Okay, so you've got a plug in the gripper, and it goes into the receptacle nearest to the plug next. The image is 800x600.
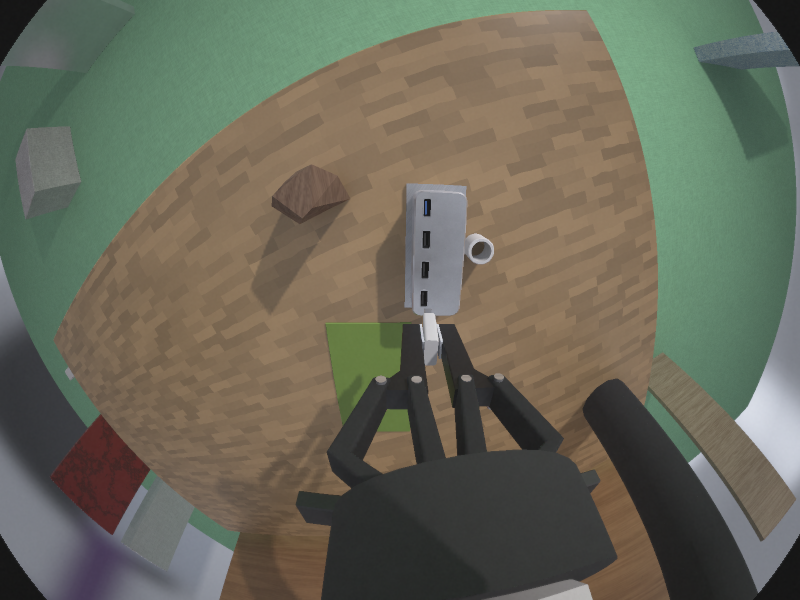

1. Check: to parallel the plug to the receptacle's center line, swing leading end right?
No
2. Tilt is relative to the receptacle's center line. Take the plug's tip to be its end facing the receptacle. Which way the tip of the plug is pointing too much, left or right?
It points too much to the right.
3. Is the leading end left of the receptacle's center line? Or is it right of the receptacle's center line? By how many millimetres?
Left, 0.3 mm
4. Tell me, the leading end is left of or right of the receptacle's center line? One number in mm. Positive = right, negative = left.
-0.3
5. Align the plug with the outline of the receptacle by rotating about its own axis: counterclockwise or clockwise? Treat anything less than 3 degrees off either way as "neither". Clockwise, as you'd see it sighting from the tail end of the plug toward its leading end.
neither
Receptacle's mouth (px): (423, 298)
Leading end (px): (427, 316)
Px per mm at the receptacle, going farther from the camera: 1.2
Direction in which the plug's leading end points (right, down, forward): [0.04, -0.41, 0.91]
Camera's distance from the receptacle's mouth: 22.0 cm
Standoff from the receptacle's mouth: 28.4 mm
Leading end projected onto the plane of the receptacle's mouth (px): (423, 300)
